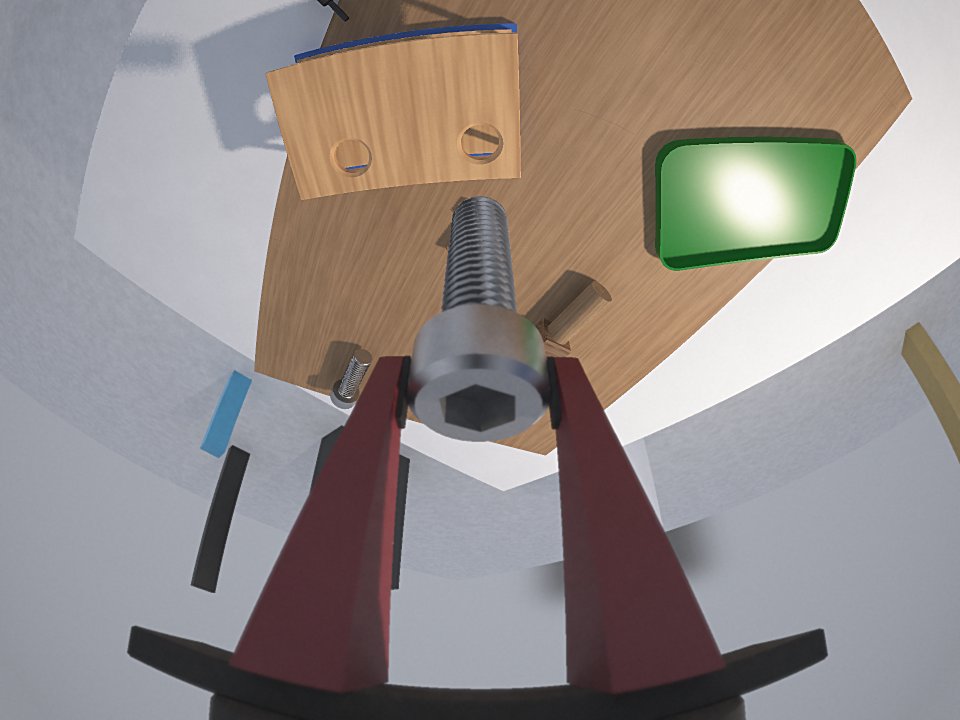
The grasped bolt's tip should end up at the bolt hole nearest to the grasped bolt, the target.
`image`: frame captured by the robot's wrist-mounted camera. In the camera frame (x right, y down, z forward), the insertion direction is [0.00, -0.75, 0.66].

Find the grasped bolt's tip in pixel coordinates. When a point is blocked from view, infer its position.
(479, 219)
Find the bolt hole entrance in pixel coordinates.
(480, 143)
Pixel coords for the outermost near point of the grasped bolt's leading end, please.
(479, 196)
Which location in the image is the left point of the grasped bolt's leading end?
(454, 219)
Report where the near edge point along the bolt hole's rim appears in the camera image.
(480, 125)
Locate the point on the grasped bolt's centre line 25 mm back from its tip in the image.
(479, 258)
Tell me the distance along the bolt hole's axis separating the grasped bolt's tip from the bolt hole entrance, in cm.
8.68
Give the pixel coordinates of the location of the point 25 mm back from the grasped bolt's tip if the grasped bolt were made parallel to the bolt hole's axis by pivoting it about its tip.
(479, 258)
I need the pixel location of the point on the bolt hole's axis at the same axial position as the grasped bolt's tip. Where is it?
(479, 219)
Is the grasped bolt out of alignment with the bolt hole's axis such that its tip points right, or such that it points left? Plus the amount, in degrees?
0°
